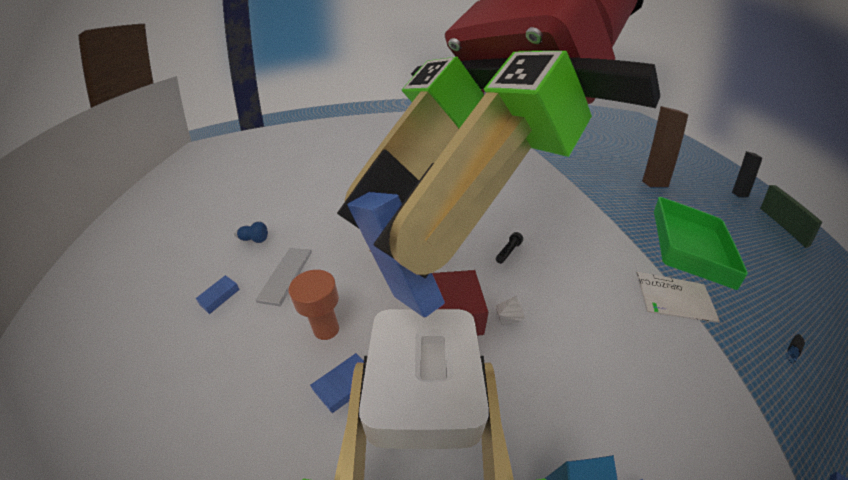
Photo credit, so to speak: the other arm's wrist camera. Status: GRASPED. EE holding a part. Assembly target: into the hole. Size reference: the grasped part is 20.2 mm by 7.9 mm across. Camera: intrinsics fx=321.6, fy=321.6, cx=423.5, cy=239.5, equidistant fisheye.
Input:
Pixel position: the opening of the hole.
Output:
(433, 353)
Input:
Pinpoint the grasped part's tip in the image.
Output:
(417, 299)
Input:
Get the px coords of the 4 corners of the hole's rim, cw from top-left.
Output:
(420, 332), (444, 332), (447, 376), (420, 376)
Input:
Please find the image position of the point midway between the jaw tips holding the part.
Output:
(378, 244)
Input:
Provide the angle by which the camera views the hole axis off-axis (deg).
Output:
40
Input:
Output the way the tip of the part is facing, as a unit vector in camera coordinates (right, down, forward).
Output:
[0.36, 0.85, 0.39]
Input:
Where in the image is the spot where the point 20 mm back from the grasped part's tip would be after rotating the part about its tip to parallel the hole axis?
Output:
(417, 244)
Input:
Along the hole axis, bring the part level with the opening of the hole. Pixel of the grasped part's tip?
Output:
(418, 354)
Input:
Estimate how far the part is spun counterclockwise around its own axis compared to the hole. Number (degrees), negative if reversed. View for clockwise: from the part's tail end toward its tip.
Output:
35
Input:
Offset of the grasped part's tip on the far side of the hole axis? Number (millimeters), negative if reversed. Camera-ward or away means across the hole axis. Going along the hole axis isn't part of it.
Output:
-0.7
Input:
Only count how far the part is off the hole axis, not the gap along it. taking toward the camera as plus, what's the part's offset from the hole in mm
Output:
+0.7 mm
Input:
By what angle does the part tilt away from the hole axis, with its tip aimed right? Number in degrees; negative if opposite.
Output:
21
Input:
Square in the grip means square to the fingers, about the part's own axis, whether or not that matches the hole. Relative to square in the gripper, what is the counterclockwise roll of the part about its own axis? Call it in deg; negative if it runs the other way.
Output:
2
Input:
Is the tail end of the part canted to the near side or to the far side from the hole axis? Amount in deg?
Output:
5° to the far side
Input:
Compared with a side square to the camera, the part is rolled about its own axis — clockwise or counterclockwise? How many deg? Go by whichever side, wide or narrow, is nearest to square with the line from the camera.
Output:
18° counterclockwise
